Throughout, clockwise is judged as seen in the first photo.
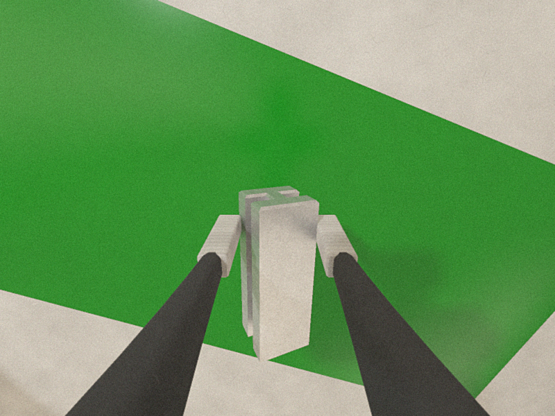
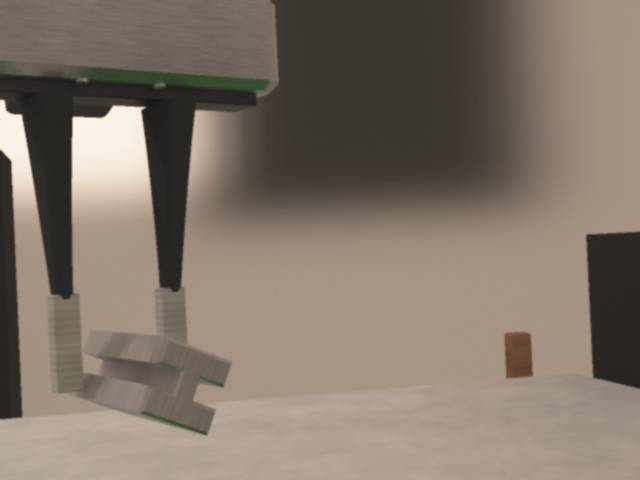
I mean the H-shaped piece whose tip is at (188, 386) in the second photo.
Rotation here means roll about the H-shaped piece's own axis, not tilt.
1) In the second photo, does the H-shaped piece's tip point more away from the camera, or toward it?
toward
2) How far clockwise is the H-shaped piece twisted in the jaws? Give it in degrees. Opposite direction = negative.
-25
